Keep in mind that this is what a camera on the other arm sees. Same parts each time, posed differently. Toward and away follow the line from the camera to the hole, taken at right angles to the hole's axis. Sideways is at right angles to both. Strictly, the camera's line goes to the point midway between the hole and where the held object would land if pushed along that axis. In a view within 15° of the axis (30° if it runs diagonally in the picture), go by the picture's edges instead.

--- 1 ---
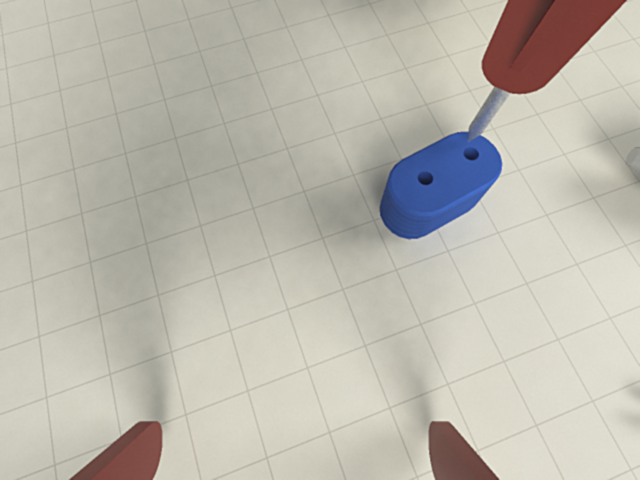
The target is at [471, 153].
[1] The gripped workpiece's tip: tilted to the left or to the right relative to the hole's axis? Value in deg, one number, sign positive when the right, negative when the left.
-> -2
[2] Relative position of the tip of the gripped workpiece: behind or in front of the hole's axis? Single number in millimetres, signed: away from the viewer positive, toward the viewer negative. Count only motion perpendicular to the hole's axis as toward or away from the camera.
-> 3.1
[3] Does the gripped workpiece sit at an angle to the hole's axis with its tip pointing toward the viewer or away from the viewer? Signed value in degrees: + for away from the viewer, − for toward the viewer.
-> 1
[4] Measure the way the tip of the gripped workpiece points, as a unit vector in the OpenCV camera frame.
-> [-0.02, 0.31, 0.95]
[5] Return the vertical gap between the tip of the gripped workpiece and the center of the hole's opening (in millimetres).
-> 1.5 mm

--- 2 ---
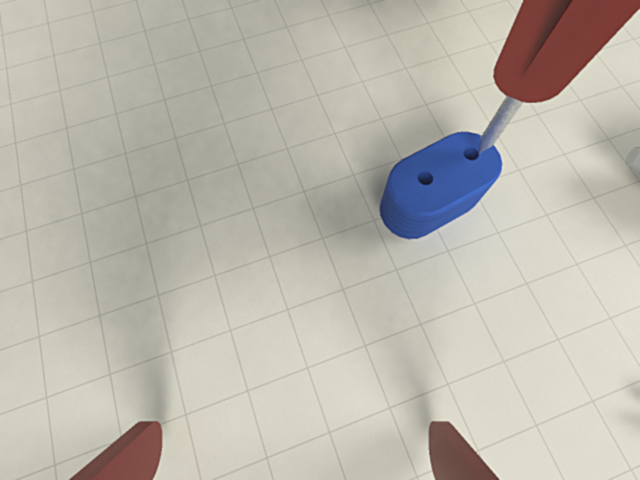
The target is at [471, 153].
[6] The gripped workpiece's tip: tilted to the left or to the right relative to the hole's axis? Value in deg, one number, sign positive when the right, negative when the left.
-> 0
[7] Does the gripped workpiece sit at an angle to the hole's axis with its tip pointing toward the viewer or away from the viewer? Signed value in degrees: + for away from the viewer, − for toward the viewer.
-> 0
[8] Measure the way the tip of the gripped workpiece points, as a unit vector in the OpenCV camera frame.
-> [0.01, 0.35, 0.94]
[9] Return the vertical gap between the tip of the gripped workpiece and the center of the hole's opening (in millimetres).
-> 1.6 mm

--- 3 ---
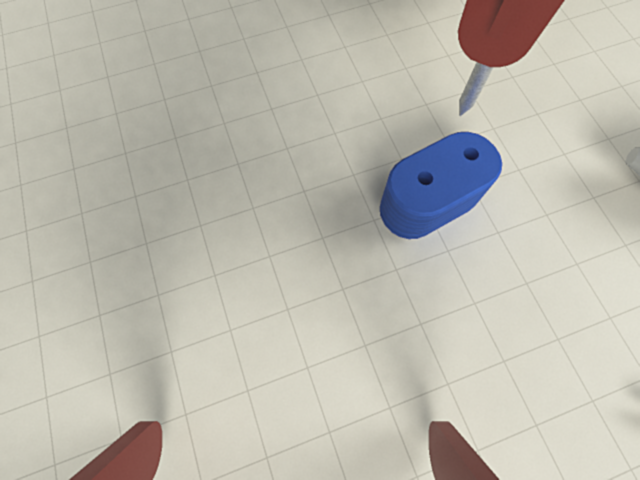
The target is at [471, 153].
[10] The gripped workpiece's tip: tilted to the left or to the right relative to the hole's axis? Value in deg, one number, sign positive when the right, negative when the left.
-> 0
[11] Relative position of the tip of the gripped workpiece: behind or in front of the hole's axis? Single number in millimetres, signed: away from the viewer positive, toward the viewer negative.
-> 5.5
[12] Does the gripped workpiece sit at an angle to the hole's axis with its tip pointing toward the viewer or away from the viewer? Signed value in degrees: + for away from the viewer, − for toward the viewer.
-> 6
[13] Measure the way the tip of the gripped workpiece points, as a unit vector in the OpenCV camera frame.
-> [0.06, 0.26, 0.96]
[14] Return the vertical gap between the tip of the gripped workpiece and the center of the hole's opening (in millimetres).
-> 9.2 mm

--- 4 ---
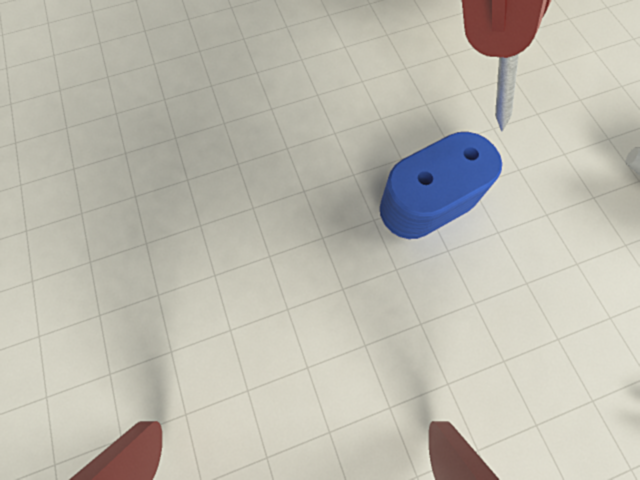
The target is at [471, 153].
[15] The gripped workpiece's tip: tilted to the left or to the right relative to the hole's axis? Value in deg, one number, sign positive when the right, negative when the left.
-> 20
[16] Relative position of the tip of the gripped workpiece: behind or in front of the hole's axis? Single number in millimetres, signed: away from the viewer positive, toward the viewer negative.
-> 8.2
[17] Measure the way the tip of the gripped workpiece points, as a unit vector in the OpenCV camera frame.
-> [0.31, 0.48, 0.82]
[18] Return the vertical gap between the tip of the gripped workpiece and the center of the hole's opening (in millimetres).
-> 8.3 mm

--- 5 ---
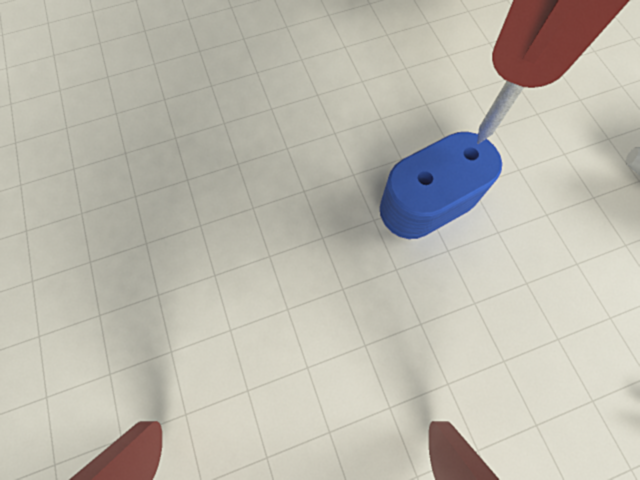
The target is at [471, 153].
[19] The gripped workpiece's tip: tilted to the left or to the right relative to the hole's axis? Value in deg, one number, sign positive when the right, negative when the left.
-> 0
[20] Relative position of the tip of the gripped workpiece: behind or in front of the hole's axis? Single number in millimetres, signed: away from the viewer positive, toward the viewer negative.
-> 0.0
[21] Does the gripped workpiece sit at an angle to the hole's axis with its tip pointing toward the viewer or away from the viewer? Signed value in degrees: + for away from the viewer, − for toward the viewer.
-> 0
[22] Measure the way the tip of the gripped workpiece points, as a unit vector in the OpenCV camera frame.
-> [0.01, 0.35, 0.94]
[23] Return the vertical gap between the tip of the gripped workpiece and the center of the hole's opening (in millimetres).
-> 7.0 mm
